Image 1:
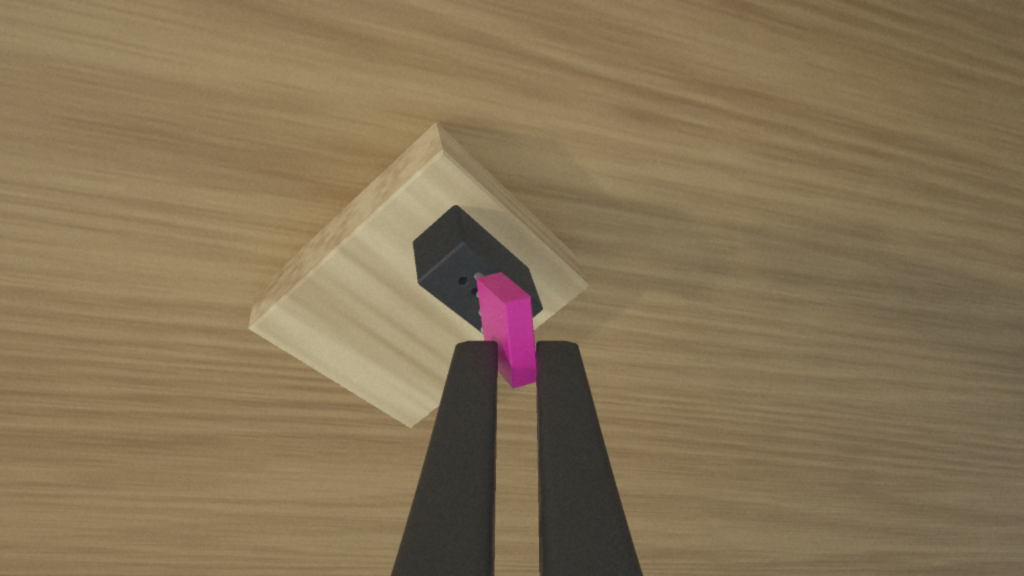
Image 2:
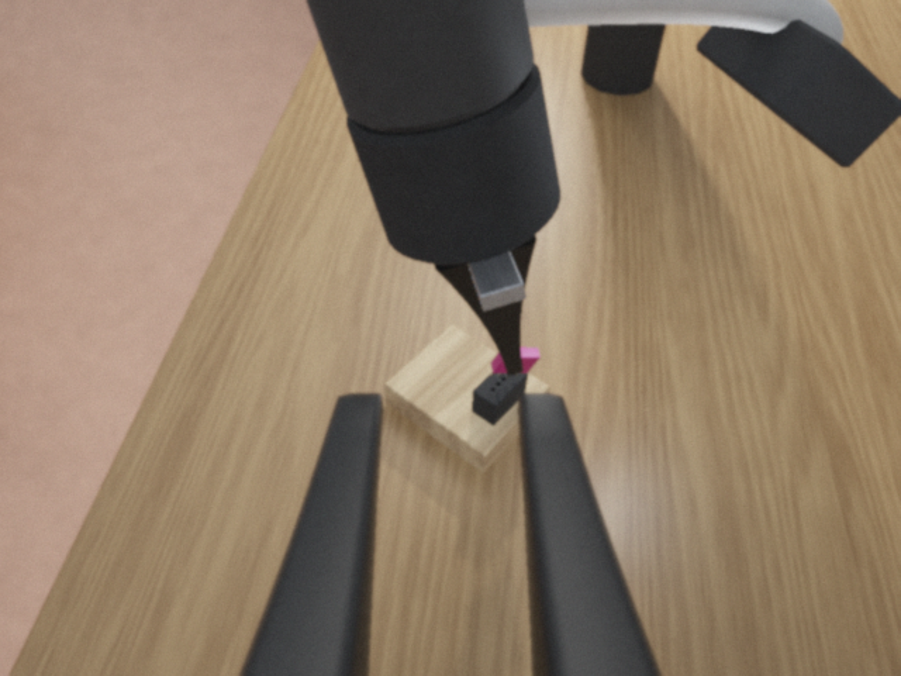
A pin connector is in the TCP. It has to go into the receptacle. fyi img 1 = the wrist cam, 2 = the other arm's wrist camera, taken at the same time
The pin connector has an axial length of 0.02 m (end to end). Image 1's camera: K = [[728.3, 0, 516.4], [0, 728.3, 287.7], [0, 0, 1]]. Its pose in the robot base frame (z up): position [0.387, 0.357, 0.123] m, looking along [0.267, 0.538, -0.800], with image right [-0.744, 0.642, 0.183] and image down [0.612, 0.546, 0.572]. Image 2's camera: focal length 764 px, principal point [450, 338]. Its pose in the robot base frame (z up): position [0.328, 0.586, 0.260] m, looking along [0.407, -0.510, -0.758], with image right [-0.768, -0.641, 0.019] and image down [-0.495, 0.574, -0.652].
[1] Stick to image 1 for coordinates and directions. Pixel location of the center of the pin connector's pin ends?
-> [481, 302]
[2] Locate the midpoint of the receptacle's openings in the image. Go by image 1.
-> [482, 297]
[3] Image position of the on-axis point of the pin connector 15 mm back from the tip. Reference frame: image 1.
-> [511, 333]
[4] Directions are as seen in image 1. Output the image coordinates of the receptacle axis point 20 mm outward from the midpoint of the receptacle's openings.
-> [500, 368]
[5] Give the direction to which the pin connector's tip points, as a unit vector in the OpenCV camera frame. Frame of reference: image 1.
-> [-0.37, -0.31, 0.88]
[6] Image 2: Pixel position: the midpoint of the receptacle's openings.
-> [501, 381]
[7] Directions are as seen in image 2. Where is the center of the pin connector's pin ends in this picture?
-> [502, 375]
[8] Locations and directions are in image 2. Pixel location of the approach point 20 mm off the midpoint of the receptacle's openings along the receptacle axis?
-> [504, 349]
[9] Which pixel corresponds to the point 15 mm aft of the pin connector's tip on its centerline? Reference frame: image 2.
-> [516, 358]
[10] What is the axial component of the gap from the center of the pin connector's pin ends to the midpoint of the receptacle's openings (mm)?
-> 2.7 mm
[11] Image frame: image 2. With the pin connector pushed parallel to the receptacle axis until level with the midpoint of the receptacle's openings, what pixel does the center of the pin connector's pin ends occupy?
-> [502, 379]
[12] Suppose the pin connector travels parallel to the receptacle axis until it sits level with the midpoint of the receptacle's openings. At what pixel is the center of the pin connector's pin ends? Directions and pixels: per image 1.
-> [479, 294]
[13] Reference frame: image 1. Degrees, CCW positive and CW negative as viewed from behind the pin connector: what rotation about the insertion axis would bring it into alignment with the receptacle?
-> 40°
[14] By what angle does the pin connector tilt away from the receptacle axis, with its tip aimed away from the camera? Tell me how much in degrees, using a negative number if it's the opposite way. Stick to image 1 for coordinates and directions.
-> 13
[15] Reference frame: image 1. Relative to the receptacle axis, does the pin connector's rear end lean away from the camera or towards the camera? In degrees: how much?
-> towards, 13 deg
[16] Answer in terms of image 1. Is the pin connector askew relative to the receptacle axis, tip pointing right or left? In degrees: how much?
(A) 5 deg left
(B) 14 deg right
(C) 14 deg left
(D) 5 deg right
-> C
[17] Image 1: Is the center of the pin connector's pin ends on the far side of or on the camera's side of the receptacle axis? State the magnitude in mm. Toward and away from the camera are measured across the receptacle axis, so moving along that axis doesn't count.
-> camera's side, 0.8 mm
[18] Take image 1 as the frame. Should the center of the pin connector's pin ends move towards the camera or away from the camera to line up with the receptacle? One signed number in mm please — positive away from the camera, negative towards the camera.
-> 0.8
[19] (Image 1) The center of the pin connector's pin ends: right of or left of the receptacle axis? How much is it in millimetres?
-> left, 0.5 mm
